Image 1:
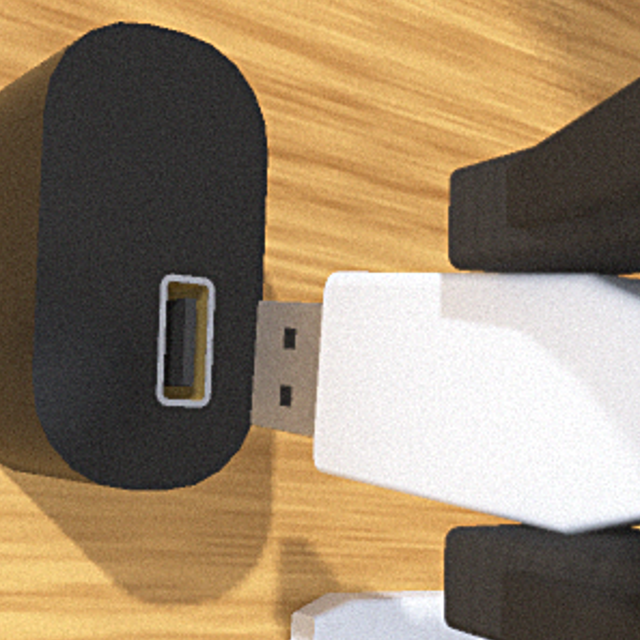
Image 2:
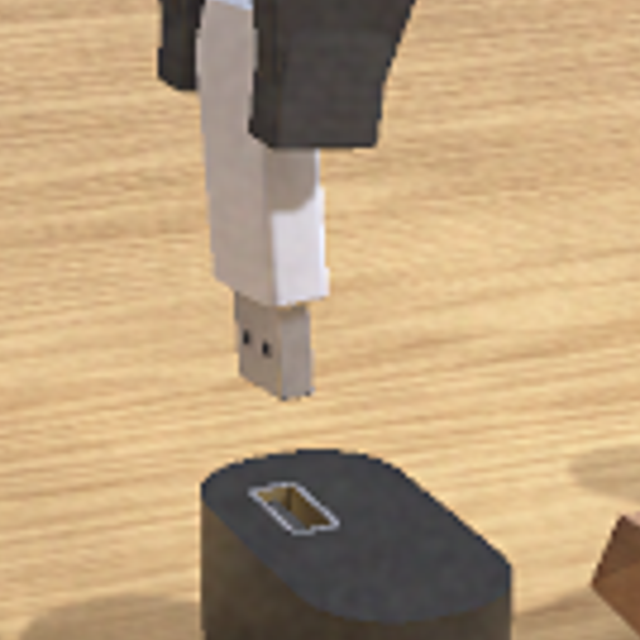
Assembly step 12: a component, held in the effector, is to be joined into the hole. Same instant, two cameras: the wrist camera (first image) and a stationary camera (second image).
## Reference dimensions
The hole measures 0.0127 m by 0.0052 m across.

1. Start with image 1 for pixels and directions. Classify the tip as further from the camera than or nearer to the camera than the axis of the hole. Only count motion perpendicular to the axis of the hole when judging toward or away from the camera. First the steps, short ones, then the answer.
Image 1: tip at (272, 363), hole at (185, 341)
Image 2: tip at (276, 385), hole at (294, 508)
Let g be the gap along the axis, d the offset away from image 1's camera, and s the offset downward in image 1
s ≈ 2.8 mm
In image 1 it looks 8.1 mm out along the axis: 0.49 g + 0.87 d - 0.02 s = 8.1
In image 2 it looks 14.7 mm out along the axis: 0.91 g - 0.22 d + 0.36 s = 14.7
Solving: g = 15.2 mm, d = 0.8 mm
=> Further
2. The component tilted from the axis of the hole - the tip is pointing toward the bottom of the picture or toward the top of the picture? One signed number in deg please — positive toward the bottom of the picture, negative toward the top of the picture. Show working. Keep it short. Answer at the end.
Tip at (272, 363)
30 mm back along its center line: (502, 392)
If it were straight, that would be at (495, 354)
The difference has a component of 38.5 px toward the bottom of the picture
At about 13.4 px/mm, that's 38.5 / 13.4 = 2.9 mm
Its back end leans asin(2.9 / 30) = 6° that way, so its tip points toward the top of the picture
=> -6
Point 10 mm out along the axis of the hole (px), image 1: (234, 337)
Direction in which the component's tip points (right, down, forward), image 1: [-0.56, -0.09, 0.82]
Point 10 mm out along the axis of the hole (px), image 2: (294, 432)
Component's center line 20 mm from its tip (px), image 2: (265, 222)
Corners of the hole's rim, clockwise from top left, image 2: (254, 492), (291, 484), (335, 524), (296, 531)
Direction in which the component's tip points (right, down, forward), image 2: [0.06, 0.89, 0.44]
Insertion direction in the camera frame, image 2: [-0.01, 0.86, 0.51]
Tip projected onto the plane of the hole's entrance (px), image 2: (276, 501)
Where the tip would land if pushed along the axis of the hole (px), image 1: (194, 366)
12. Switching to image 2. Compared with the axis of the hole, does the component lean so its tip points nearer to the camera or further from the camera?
Nearer
